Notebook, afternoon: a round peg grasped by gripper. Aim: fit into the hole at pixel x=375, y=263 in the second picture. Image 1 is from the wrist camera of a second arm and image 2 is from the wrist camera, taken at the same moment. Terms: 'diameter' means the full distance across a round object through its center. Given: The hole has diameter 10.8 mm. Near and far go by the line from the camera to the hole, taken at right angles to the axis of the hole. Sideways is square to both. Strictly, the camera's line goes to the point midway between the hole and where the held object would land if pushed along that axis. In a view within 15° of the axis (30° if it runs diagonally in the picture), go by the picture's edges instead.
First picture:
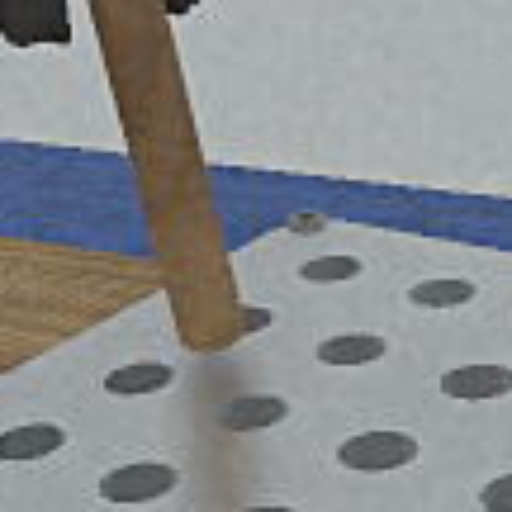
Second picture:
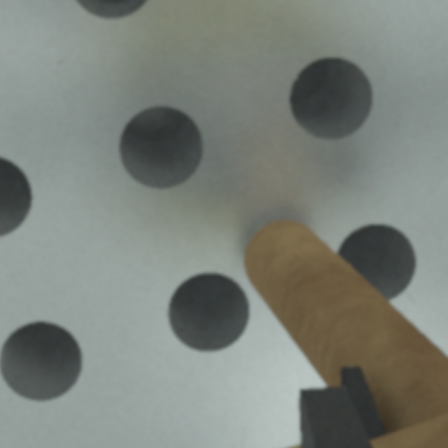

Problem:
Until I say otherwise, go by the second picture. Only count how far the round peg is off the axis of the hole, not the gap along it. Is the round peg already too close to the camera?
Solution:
Yes
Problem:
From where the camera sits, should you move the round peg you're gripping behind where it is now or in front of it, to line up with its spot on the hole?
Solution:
Behind
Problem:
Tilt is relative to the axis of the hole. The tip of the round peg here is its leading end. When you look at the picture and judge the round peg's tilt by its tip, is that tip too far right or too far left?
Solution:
The tip is too far left.
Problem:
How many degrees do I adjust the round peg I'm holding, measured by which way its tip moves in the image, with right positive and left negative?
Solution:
5.5°
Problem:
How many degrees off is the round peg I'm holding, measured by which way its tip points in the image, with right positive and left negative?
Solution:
-5.5°
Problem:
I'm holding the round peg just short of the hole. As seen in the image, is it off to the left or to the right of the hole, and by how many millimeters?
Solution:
To the left, 10.1 mm
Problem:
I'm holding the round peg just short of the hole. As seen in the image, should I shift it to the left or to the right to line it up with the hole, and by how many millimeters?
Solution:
To the right, 10.1 mm
